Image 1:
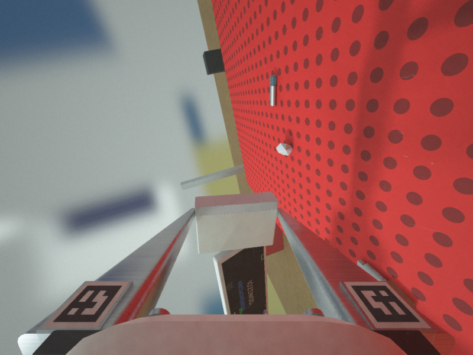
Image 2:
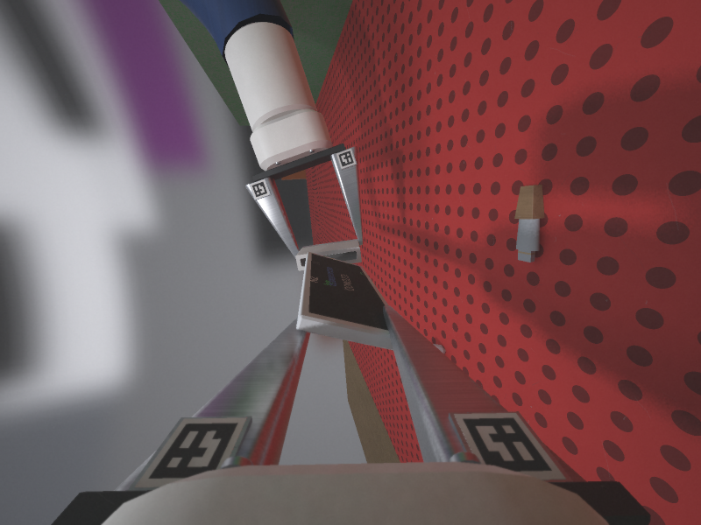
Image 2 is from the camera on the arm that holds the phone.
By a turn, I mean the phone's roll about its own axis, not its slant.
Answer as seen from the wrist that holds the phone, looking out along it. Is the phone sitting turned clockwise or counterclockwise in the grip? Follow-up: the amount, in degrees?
18° clockwise
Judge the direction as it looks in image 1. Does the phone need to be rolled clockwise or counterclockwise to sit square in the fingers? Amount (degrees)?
18° clockwise
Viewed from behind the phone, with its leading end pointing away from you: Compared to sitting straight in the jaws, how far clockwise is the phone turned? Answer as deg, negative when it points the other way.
18
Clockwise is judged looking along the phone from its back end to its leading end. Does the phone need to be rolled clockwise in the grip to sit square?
No
